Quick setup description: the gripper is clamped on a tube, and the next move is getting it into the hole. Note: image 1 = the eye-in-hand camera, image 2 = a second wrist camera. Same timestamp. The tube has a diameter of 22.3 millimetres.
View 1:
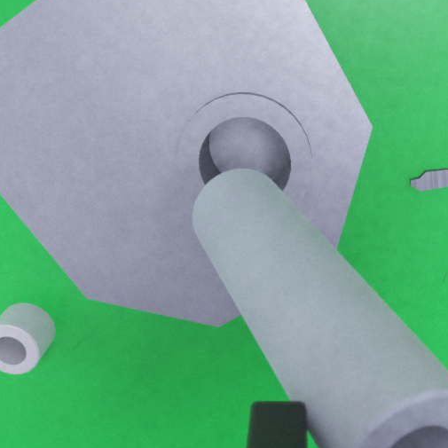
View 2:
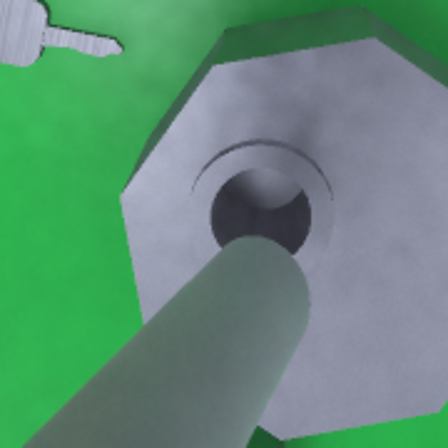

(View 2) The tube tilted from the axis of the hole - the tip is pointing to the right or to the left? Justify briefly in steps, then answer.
Tip at [256, 297]
30 mm back along its center line: [189, 388]
If it were straight, that would be at [245, 443]
The difference has a component of 60.9 px to the left
At about 6.56 px/mm, that's 60.9 / 6.56 = 9.3 mm
Its tail end leans asin(9.3 / 30) = 18° that way, so its tip points to the right
=> Right

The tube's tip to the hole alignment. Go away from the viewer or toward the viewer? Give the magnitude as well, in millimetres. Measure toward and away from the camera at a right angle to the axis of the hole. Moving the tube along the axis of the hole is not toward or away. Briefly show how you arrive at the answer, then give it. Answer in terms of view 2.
View 2: tip at [256, 297], hole at [260, 217]
View 1: tip at [238, 214], hole at [244, 164]
Let g be the gap along the axis, d the offset away from view 2's camera, and s the offset to the right in view 2
s ≈ 0.4 mm
In view 2 it looks 13.9 mm out along the axis: 0.53 g + 0.85 d = 13.9
In view 1 it looks 11.3 mm out along the axis: 0.25 g - 0.79 d + 0.55 s = 11.3
Solving: g = 32.3 mm, d = -3.8 mm
=> Away, 3.8 mm

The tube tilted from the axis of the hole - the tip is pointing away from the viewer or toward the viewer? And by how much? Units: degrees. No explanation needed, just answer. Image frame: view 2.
Away, 12°
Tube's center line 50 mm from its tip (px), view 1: [320, 325]
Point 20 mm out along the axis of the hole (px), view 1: [239, 184]
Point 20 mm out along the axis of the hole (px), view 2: [256, 272]
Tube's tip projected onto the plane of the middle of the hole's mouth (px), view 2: [263, 202]
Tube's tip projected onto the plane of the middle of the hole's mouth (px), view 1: [248, 178]

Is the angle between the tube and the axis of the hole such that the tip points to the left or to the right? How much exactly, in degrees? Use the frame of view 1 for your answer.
Left, 21°

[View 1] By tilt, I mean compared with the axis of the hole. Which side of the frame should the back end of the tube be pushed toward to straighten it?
Left
